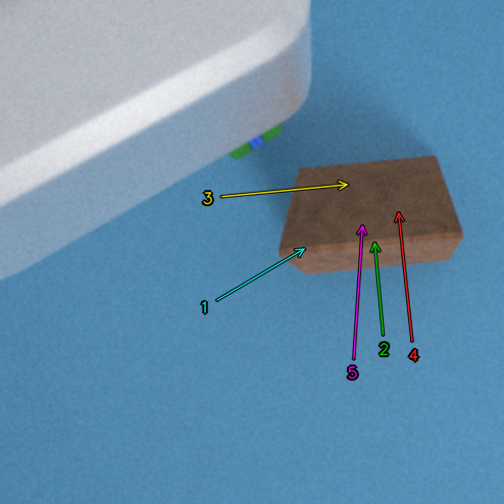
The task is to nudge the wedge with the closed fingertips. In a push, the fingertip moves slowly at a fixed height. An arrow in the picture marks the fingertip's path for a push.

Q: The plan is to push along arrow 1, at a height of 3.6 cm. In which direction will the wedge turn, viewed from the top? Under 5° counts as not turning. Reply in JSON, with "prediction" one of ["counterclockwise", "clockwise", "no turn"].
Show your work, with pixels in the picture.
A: The push goes from [216, 300] to [304, 249].
In the picture, it goes mostly right.
The center of mass is at [372, 220]. Projected to the push's height, it's at [369, 206].
The push's line passes through the center of mass.
Pushing right, through the center of mass, slides it with almost no turn.
Answer: {"prediction": "no turn"}
